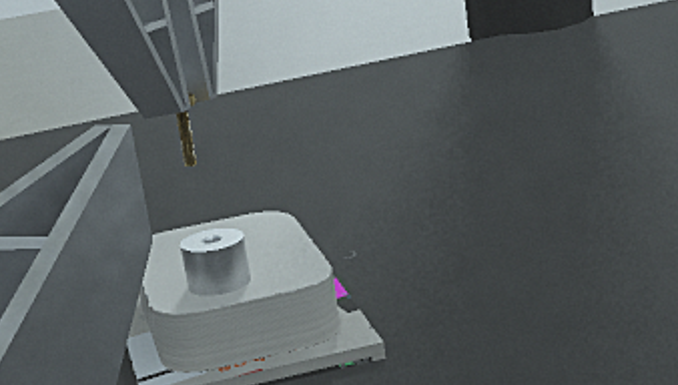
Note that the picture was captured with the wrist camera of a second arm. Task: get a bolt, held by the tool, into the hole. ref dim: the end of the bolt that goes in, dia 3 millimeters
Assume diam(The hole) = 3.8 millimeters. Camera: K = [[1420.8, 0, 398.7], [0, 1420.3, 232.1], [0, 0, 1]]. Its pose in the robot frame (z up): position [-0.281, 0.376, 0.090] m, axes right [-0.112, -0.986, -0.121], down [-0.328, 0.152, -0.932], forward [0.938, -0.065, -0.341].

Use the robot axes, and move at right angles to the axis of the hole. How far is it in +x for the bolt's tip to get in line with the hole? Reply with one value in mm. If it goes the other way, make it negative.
-9.1

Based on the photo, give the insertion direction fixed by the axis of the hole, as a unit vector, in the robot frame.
[0.00, 0.00, -1.00]

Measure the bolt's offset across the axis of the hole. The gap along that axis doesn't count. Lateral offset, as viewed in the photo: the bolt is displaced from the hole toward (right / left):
Left

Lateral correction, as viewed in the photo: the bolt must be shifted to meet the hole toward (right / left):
Right

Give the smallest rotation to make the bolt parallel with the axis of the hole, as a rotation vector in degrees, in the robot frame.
[0, -4, 0]

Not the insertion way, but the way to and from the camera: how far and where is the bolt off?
9.3 mm too far from the camera

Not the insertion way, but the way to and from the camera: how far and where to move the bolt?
9.3 mm closer to the camera

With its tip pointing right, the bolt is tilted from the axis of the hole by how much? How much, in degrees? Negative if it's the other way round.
0

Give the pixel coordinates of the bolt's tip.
(190, 165)

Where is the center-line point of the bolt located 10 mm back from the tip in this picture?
(183, 123)

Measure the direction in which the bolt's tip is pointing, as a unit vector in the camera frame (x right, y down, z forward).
[0.13, 0.96, 0.27]

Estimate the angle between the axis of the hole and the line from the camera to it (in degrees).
71°

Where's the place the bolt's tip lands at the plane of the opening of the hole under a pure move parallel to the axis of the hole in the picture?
(202, 228)

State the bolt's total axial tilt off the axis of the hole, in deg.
4°
